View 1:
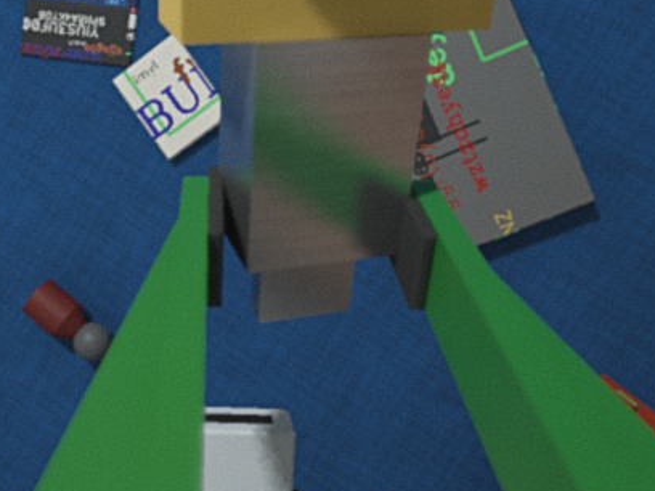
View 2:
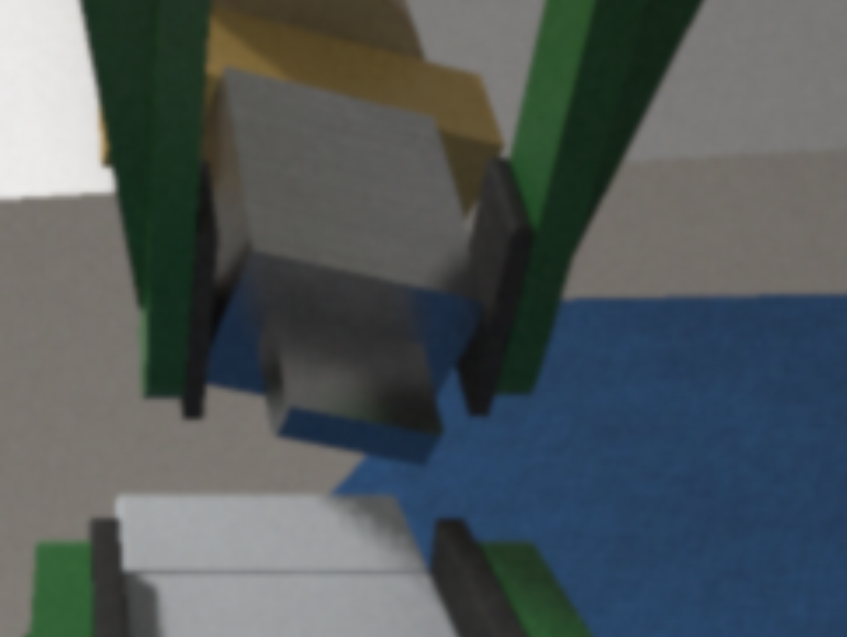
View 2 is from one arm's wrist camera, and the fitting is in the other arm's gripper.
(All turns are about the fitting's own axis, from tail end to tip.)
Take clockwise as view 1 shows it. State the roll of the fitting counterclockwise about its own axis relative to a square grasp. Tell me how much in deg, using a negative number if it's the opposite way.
15
